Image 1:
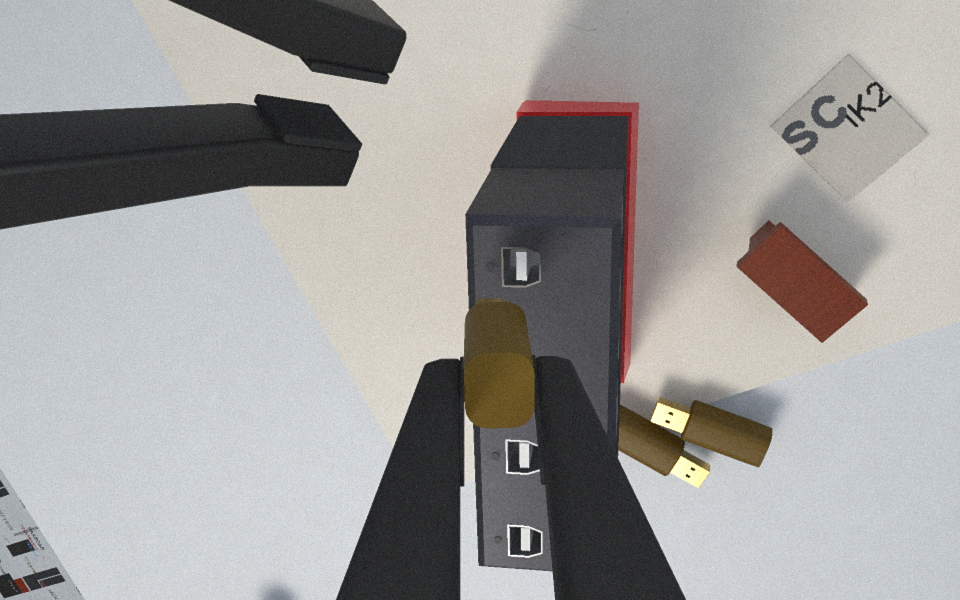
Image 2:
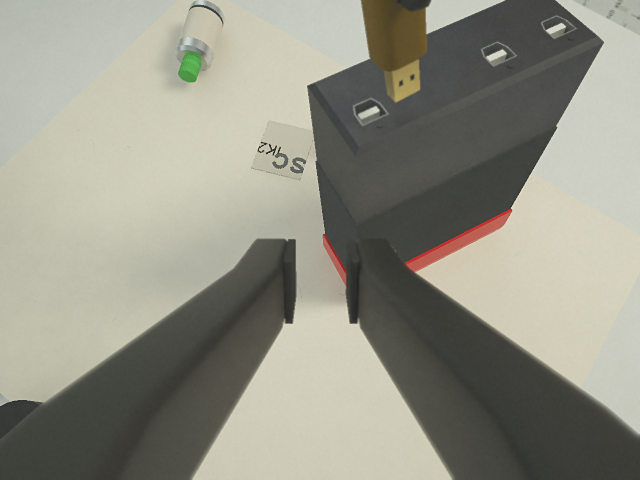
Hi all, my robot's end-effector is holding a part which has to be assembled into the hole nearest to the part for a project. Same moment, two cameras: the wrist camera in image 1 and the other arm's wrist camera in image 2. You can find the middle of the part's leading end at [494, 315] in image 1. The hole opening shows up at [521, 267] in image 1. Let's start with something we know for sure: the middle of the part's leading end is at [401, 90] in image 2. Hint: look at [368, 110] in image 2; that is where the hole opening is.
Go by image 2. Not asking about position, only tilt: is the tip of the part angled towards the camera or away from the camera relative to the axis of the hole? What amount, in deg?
towards, 5°

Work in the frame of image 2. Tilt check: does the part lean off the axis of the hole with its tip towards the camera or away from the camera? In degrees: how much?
towards, 5°

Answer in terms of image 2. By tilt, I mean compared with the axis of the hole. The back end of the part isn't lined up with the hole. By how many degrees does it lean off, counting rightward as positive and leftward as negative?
-9°

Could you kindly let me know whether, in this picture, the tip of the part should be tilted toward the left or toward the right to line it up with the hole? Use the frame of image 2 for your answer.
The tip should be tilted toward the left.
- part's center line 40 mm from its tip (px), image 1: [499, 390]
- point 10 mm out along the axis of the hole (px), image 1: [515, 284]
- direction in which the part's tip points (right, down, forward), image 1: [-0.01, -0.30, 0.96]
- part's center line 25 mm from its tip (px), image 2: [393, 7]
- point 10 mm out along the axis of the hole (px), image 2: [369, 86]
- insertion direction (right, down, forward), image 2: [0.07, 0.45, 0.89]
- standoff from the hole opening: 9 mm
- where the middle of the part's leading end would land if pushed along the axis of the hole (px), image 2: [398, 111]
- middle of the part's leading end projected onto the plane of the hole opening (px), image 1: [500, 300]

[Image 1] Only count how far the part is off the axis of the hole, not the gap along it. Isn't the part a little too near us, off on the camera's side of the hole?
No

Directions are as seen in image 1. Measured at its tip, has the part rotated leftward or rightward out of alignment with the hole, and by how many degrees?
Leftward, 7°
